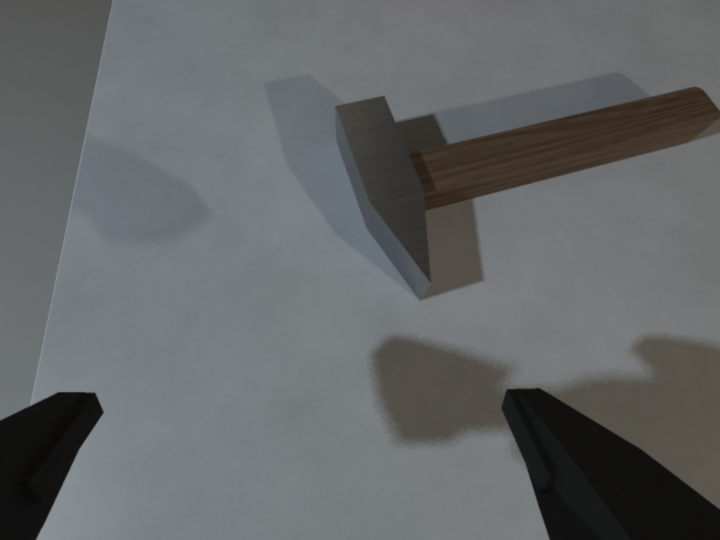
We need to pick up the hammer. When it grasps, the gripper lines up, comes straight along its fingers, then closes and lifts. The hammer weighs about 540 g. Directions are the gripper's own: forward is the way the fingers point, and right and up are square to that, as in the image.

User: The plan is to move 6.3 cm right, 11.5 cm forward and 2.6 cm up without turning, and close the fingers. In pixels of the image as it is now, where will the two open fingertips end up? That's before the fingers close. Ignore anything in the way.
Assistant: [342, 182] and [555, 185]

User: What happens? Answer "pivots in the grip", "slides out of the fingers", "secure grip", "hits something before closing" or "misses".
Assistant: secure grip
